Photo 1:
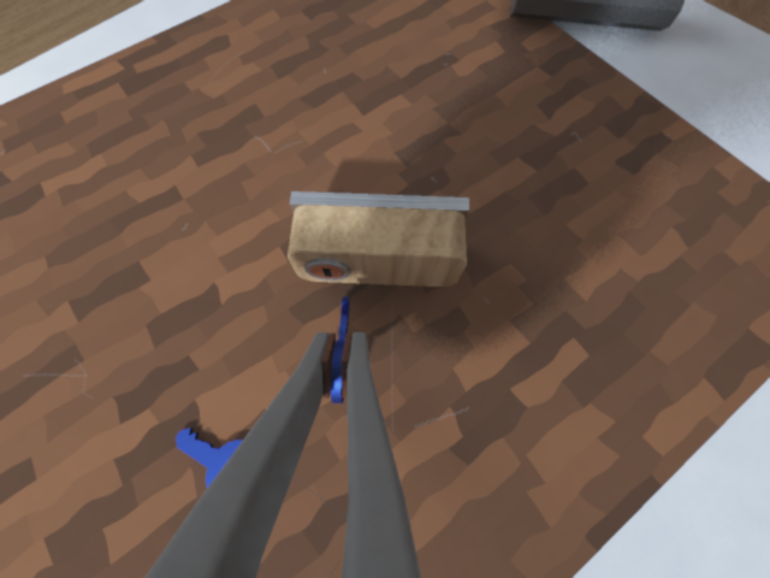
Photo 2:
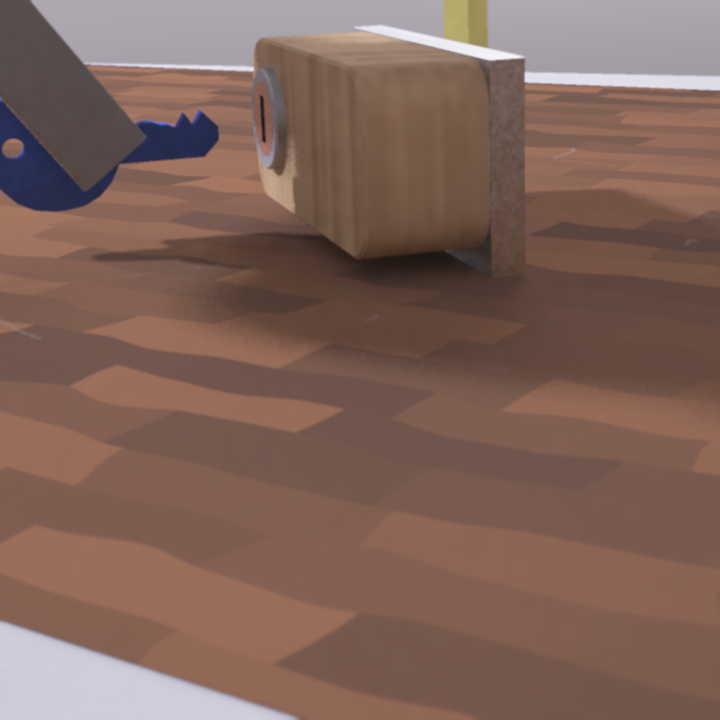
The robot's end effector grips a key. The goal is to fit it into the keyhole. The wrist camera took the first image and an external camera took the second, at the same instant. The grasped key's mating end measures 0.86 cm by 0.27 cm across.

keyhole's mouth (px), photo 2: (263, 119)
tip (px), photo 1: (346, 298)
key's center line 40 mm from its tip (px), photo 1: (337, 395)
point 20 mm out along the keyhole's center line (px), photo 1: (322, 316)
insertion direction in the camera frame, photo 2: [0.95, -0.12, 0.28]
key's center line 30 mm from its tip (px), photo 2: (57, 144)
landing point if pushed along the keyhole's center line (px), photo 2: (274, 127)
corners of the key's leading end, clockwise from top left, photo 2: (215, 124), (218, 126), (219, 139), (216, 137)
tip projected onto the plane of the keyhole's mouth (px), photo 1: (348, 273)
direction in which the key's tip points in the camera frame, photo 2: [0.95, -0.12, 0.28]
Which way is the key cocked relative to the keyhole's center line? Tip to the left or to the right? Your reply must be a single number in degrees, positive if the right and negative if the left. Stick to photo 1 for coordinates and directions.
0
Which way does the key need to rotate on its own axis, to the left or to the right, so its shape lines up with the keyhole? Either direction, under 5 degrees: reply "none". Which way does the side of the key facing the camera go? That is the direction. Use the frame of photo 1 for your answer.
none
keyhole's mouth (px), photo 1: (327, 272)
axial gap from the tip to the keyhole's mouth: 11.2 mm
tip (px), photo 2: (217, 131)
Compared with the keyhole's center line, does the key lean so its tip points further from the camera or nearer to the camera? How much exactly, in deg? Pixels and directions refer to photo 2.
0 degrees
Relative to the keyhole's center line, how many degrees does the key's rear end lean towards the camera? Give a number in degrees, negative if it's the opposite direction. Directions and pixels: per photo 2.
0
